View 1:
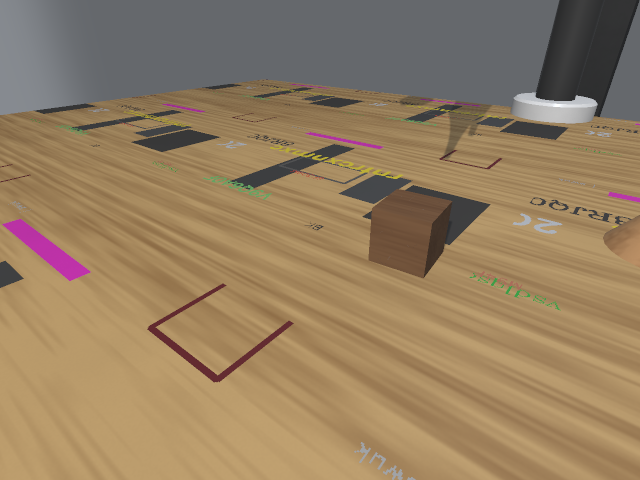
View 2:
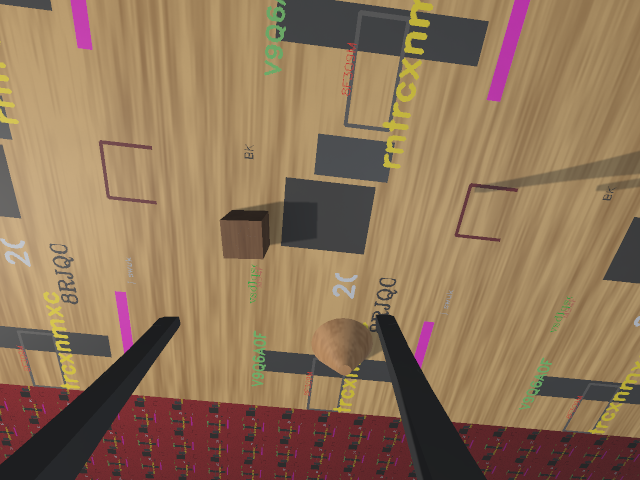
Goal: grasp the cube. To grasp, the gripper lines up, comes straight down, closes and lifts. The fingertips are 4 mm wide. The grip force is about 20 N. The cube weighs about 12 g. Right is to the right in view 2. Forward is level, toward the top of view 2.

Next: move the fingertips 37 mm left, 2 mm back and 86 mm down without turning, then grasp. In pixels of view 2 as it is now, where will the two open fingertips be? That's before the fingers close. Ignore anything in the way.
[184, 243] and [294, 242]

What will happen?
The fingers miss it, and close on air.

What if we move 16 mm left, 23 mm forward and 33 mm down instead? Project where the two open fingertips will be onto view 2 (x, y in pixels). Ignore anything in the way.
[168, 233] and [329, 231]

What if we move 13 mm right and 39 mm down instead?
[241, 273] and [386, 272]

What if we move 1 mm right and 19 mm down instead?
[202, 293] and [369, 291]

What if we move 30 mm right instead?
[260, 320] and [456, 318]

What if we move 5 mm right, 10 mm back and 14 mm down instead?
[209, 320] and [379, 319]

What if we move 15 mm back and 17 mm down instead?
[203, 326] and [366, 324]

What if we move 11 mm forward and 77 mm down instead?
[235, 229] and [353, 228]

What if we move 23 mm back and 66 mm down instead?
[235, 287] and [353, 286]
